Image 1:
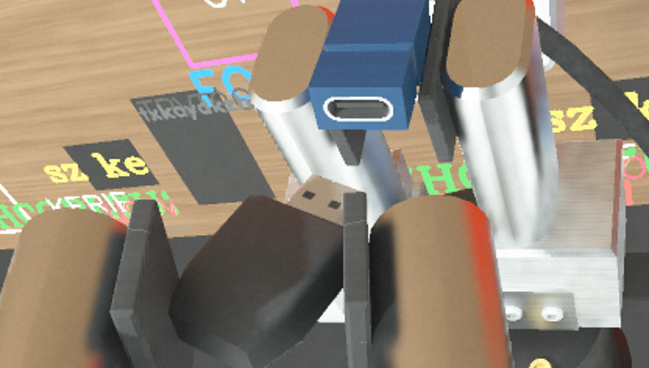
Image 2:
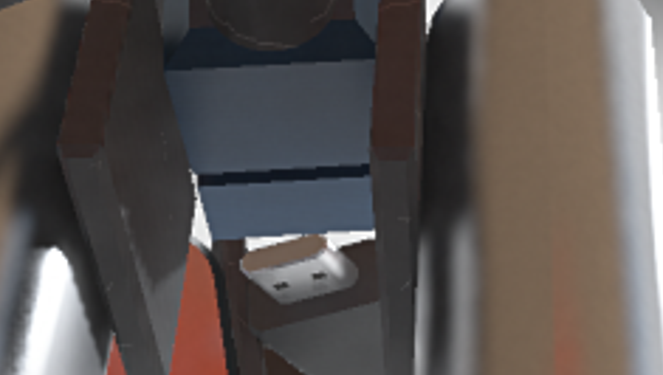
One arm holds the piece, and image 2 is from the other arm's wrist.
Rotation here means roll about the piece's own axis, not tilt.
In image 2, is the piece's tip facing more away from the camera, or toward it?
toward
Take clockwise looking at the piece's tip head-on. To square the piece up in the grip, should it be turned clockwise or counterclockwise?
counterclockwise
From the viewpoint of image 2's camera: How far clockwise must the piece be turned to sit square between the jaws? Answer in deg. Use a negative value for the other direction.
-8
